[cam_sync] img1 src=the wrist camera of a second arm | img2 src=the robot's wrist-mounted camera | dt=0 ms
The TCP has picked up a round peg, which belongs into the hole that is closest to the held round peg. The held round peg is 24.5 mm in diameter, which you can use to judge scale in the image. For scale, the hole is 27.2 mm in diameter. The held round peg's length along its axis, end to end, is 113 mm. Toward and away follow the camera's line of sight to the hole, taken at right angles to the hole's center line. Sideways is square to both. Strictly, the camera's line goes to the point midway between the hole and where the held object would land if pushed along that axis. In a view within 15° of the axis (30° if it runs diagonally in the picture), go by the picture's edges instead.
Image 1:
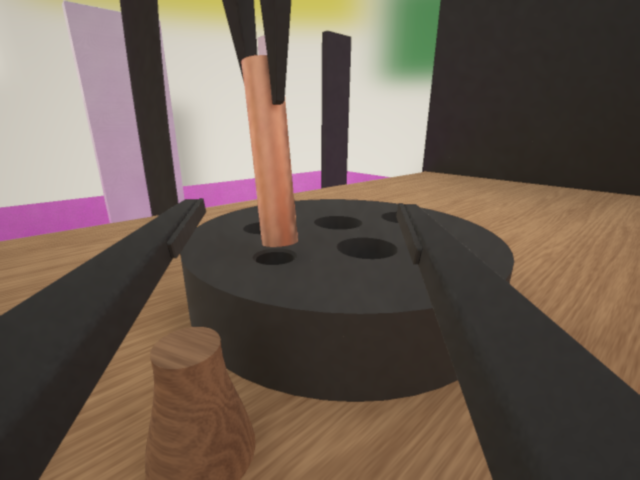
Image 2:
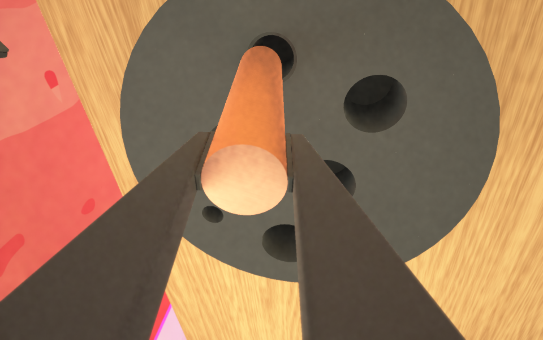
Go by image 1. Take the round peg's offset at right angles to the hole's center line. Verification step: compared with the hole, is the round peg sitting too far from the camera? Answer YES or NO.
NO

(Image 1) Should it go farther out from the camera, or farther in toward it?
Farther out from the camera, 3.0 mm.

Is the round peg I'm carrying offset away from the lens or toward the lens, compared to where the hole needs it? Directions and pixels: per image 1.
It's offset toward the lens.

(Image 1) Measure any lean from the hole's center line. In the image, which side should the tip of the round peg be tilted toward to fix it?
Left

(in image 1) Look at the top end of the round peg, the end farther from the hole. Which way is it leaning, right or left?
Left

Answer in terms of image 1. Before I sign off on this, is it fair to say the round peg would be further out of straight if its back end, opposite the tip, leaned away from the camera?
Yes

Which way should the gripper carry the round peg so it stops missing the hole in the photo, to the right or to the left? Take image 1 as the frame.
It should carry it to the left.

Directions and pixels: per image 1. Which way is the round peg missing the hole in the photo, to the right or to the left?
It's missing it to the right.
